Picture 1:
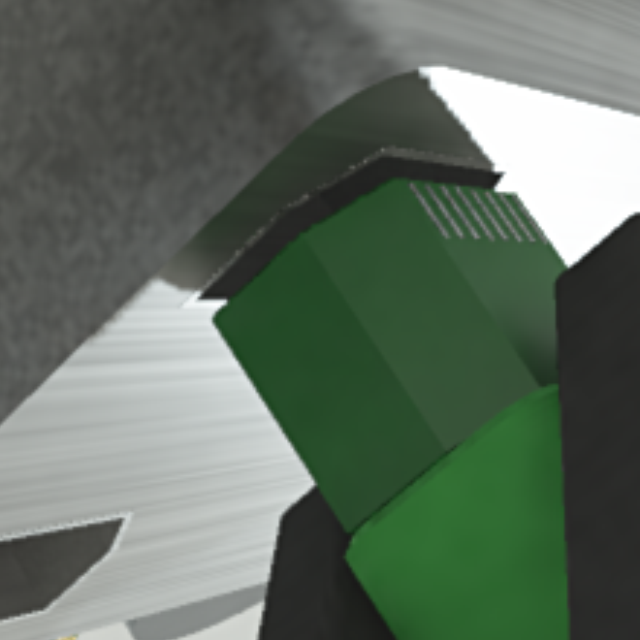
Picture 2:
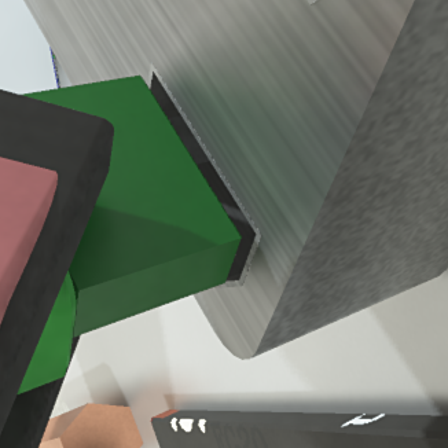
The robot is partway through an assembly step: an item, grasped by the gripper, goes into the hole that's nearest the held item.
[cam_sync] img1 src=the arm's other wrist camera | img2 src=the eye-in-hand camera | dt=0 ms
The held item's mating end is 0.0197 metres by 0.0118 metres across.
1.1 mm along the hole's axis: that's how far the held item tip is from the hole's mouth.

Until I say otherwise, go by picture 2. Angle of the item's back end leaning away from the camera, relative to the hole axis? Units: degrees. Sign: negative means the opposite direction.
-0.2
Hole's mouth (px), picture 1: [373, 233]
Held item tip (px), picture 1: [384, 249]
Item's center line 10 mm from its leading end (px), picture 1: [482, 394]
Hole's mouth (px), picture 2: [191, 190]
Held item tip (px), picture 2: [180, 192]
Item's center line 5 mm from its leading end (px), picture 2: [127, 207]
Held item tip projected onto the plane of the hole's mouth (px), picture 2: [191, 189]
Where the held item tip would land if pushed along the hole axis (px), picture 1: [373, 233]
